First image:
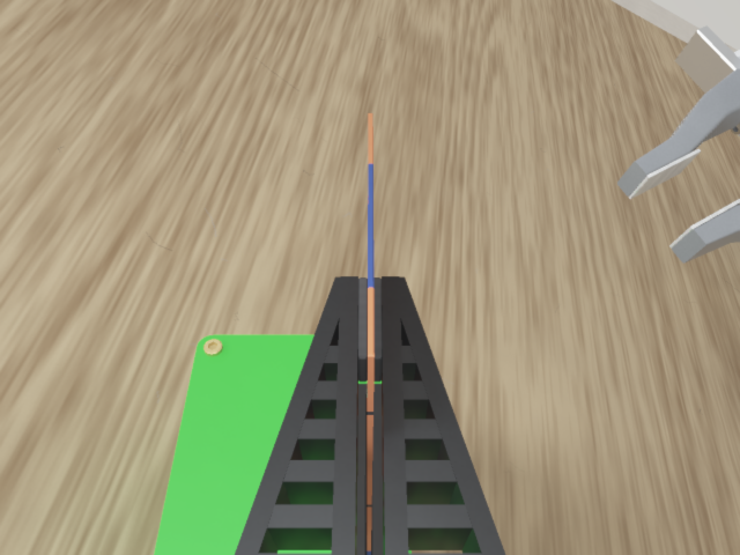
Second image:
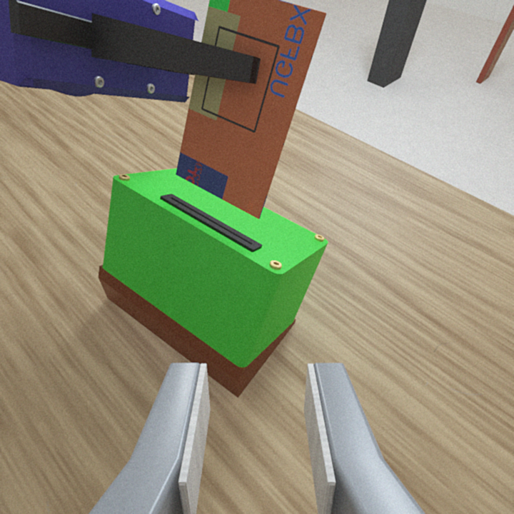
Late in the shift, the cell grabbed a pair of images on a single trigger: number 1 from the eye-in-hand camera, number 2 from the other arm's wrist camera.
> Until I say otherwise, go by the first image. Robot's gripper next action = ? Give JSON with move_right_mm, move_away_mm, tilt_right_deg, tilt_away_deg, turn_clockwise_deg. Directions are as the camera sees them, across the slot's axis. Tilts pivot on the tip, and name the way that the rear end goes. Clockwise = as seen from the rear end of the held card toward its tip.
{"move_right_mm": 0.0, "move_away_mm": 0.0, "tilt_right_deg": 0, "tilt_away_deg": 0, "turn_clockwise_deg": 0}
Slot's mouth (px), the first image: (368, 482)
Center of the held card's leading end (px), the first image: (368, 459)
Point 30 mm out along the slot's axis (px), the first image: (368, 427)
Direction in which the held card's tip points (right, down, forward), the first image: [0.00, 0.66, 0.75]
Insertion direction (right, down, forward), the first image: [0.00, 0.66, 0.75]
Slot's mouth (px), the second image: (209, 219)
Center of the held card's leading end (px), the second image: (215, 195)
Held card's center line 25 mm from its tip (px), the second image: (227, 147)
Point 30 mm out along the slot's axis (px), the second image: (223, 164)
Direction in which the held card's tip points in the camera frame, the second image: [-0.28, 0.84, 0.47]
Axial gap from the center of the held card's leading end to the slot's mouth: 13.3 mm
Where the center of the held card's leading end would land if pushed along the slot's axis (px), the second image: (209, 219)
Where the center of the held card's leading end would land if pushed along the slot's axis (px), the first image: (368, 482)
